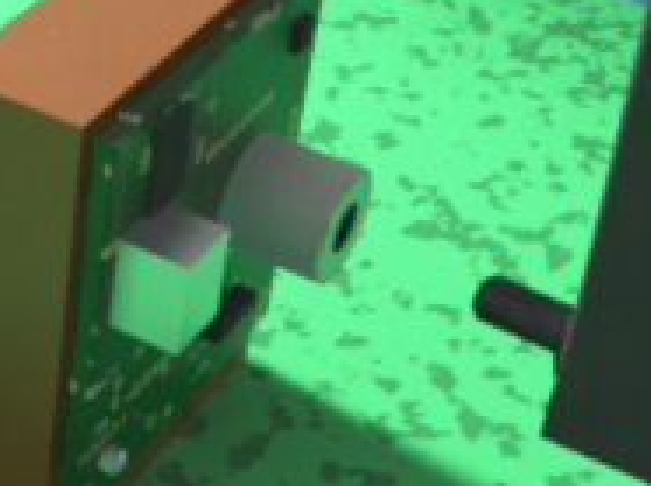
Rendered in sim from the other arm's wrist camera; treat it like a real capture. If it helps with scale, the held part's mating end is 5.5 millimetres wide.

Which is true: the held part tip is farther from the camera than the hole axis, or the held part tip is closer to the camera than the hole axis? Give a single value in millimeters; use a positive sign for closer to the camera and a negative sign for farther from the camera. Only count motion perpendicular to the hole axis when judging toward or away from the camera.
0
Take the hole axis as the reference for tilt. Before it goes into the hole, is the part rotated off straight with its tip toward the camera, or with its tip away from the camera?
It's rotated with its tip away from the camera.
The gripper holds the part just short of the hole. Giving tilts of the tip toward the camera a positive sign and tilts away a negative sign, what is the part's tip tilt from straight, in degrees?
-9.9°
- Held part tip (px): [481, 294]
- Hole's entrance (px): [345, 227]
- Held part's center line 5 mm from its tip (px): [524, 312]
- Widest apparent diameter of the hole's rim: 56 px
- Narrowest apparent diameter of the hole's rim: 15 px
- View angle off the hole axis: 75.2°
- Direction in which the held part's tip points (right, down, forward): [-0.71, -0.34, 0.62]
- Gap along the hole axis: 16 mm
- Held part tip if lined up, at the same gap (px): [485, 283]
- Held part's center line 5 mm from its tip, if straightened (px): [526, 312]
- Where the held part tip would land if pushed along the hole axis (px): [340, 237]
